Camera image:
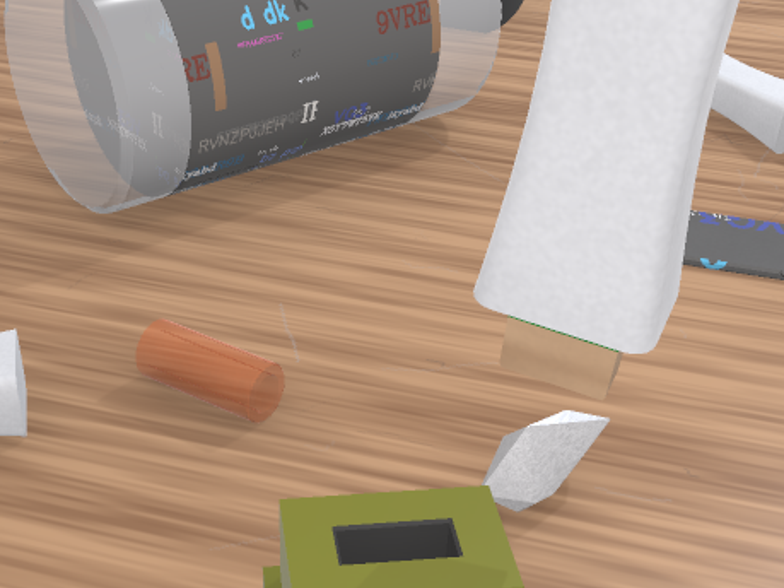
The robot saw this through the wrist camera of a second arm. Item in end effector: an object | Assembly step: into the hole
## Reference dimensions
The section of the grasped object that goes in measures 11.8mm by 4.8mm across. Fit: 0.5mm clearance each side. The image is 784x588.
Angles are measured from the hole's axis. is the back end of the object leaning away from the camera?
no

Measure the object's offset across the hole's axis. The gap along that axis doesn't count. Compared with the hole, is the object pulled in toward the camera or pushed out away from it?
Pushed out

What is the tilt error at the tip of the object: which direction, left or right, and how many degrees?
Left, 3°

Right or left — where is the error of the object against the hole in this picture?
Right

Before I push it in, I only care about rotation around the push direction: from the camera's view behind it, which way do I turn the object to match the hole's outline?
Counterclockwise

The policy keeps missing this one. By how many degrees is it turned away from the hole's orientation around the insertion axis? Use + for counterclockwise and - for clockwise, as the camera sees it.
-32°

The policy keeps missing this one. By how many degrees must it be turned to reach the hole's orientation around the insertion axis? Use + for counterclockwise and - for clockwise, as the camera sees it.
32°
